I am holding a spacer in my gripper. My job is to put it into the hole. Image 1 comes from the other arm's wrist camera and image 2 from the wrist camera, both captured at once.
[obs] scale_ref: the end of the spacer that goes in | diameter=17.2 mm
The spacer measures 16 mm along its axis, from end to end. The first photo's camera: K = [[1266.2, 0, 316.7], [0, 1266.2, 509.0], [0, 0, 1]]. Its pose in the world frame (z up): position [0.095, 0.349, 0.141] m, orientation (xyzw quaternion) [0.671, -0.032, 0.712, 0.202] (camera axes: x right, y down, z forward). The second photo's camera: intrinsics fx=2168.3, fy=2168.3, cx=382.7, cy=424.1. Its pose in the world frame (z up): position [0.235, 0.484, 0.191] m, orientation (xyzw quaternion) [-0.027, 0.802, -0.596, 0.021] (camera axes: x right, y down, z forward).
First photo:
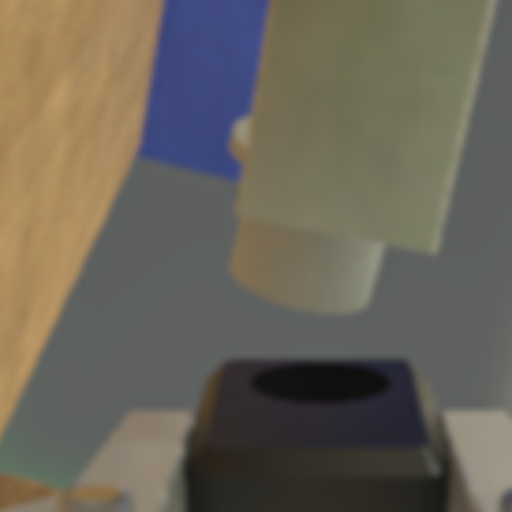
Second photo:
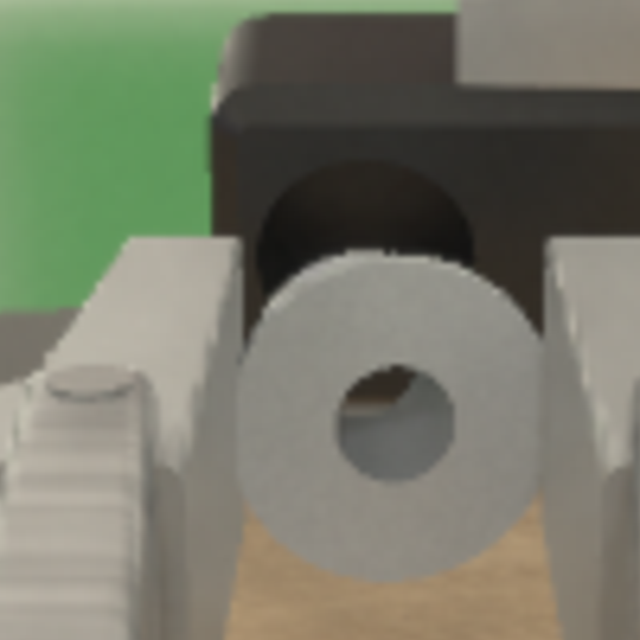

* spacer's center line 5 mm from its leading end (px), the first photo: [309, 243]
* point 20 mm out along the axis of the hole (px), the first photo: [320, 219]
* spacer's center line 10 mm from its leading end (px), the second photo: [382, 399]
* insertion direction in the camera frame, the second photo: [0.01, -0.51, 0.86]
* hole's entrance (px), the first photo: [320, 381]
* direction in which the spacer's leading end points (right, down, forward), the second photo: [-0.15, -0.29, 0.94]
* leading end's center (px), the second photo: [362, 362]
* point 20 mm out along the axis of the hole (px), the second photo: [362, 383]
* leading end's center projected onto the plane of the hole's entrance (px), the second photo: [364, 287]
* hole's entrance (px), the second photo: [365, 260]

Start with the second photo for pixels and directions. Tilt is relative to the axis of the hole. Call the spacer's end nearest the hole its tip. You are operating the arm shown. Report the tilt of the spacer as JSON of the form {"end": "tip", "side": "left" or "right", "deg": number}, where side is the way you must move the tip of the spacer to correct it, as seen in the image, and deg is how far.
{"end": "tip", "side": "right", "deg": 9}

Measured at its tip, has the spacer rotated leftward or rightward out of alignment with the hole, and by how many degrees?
Leftward, 9°

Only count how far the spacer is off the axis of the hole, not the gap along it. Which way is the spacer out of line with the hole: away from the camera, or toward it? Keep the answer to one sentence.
It is out of line away from the camera.

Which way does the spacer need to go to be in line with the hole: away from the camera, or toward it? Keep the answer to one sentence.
It needs to go toward the camera.
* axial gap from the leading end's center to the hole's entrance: 12.5 mm
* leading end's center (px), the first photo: [300, 281]

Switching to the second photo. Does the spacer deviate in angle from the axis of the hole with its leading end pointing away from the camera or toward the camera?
away

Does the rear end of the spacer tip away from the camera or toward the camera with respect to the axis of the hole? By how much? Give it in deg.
14° toward
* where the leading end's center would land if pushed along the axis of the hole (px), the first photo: [300, 381]
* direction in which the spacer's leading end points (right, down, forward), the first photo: [-0.24, 0.82, 0.52]

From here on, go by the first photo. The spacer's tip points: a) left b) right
a
